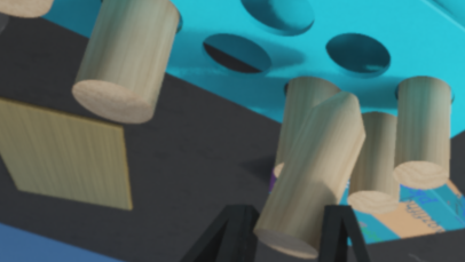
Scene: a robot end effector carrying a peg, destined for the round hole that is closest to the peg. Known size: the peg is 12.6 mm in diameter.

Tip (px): (348, 97)
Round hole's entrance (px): (358, 56)
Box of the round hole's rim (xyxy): [324, 32, 391, 78]
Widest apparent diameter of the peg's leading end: 21 px
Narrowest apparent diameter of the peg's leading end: 10 px
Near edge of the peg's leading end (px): (348, 92)
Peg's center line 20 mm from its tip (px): (315, 175)

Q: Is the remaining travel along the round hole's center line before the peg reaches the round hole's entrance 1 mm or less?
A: No
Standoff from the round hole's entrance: 10.2 mm
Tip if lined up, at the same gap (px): (354, 94)
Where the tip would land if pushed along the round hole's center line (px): (352, 60)

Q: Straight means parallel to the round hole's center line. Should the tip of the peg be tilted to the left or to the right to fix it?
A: The tip should be tilted to the left.

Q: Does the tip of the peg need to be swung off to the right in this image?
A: No.

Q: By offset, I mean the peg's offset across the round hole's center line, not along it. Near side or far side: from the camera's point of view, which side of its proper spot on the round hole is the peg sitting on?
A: Far side

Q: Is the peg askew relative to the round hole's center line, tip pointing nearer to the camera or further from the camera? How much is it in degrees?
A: 4° nearer

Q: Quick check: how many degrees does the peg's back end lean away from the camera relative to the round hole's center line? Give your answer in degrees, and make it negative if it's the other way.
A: 4

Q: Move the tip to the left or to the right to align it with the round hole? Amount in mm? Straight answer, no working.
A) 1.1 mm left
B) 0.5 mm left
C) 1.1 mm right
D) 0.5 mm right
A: C
